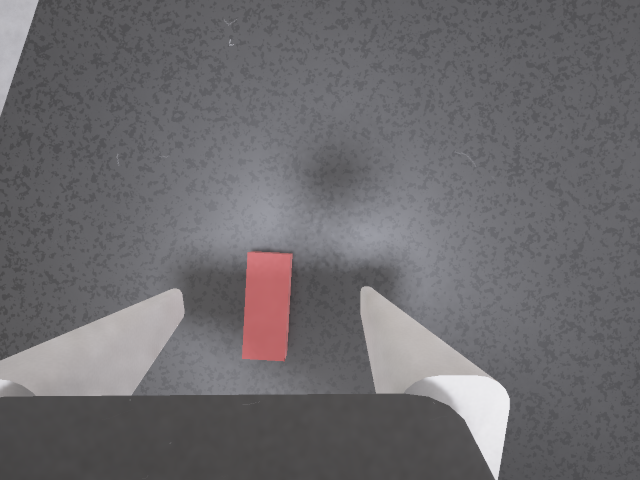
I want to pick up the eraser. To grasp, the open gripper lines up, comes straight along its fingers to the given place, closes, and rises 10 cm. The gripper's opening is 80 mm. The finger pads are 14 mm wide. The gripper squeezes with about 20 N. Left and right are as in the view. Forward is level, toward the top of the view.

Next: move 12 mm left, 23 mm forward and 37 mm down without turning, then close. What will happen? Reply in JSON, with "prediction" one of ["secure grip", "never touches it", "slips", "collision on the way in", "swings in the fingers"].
{"prediction": "secure grip"}

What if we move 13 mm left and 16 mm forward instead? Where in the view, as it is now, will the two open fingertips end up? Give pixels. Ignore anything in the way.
(155, 267) and (332, 265)

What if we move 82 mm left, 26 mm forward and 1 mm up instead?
(0, 244) and (176, 242)

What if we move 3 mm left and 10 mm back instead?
(176, 324) and (352, 323)

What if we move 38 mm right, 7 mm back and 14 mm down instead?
(271, 310) and (433, 308)

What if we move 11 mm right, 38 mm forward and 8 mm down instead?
(212, 220) and (382, 217)

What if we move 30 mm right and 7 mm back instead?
(248, 318) and (426, 316)
